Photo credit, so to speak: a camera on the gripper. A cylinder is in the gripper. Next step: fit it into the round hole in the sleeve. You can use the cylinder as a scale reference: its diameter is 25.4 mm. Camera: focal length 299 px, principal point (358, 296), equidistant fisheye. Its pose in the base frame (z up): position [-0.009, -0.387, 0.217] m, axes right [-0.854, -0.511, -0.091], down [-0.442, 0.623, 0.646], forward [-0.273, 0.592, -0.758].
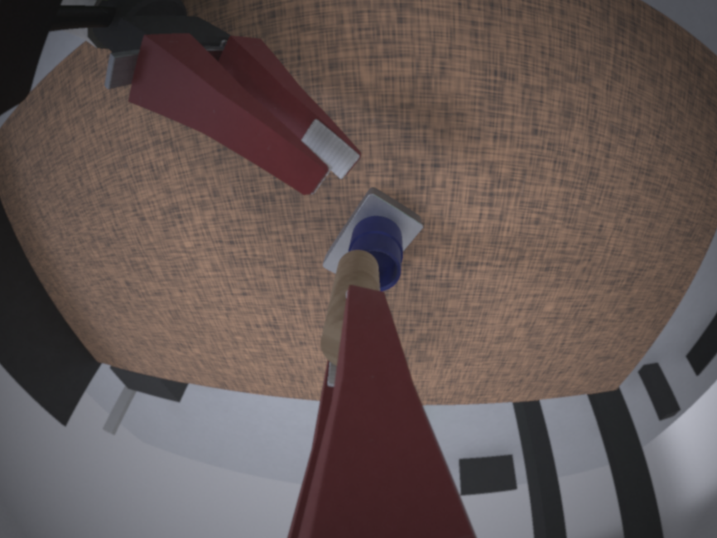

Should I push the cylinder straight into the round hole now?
No. Swing the cylinder's back end 2° left and 12° farther from the camera, pivoting on its tip. Shift the cylinder 10.4 mm right and 5.1 mm farther from the camera. Then guide it straight in.

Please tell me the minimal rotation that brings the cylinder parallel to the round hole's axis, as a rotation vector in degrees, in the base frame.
[-12, -3, 0]

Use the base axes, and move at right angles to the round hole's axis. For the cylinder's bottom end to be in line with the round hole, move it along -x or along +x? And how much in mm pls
-x, 11.6 mm

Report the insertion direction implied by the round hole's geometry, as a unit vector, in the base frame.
[0.00, 0.00, -1.00]

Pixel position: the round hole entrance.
(374, 271)

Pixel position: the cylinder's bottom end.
(357, 269)

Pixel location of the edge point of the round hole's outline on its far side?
(371, 289)

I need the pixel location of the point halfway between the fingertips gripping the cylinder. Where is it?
(354, 318)

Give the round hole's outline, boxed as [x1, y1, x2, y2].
[351, 251, 397, 289]

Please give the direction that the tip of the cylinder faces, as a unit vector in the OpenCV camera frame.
[0.03, -0.48, 0.87]

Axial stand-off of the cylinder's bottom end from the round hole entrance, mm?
7.0 mm

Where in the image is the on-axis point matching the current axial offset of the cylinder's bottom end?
(373, 277)

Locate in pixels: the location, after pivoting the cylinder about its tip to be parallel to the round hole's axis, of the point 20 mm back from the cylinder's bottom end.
(354, 289)

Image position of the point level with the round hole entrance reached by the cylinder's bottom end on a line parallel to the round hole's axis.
(358, 262)
